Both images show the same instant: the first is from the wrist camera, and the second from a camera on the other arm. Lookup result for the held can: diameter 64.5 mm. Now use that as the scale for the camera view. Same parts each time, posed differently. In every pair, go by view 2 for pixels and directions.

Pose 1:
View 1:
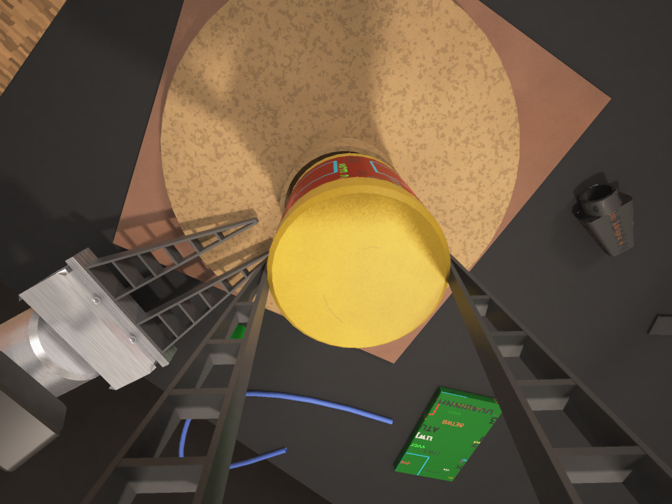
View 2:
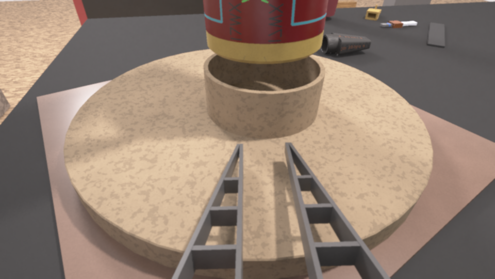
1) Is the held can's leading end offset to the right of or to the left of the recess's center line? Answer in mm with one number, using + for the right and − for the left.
-1
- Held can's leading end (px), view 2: [263, 44]
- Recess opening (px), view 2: [263, 64]
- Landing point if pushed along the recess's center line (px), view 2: [262, 62]

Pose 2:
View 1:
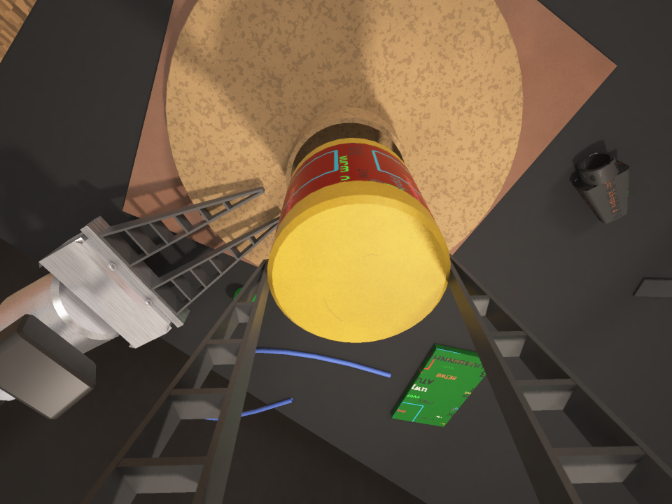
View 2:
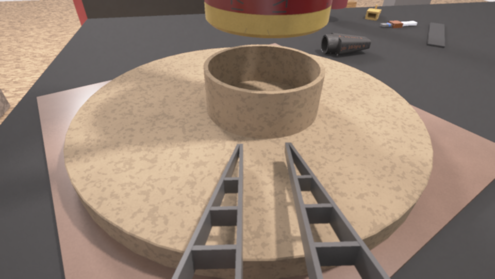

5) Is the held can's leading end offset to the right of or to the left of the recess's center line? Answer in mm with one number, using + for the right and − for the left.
0
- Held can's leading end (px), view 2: [266, 20]
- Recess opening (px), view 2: [263, 64]
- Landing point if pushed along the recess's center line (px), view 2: [263, 64]

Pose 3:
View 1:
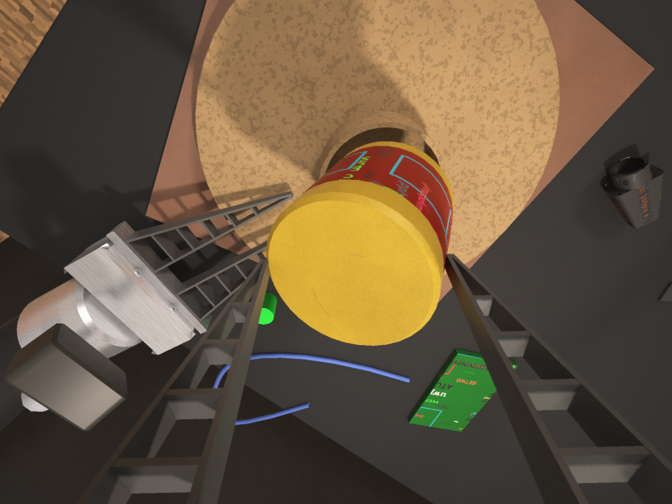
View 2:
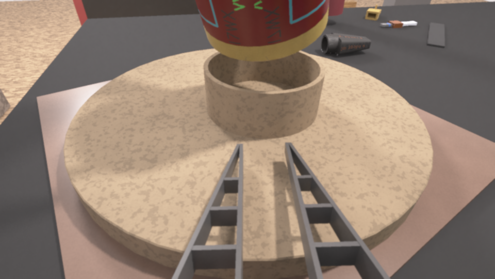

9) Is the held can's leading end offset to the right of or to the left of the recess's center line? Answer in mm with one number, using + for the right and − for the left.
0
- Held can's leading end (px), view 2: [265, 24]
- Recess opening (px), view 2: [263, 64]
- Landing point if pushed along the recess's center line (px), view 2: [263, 64]
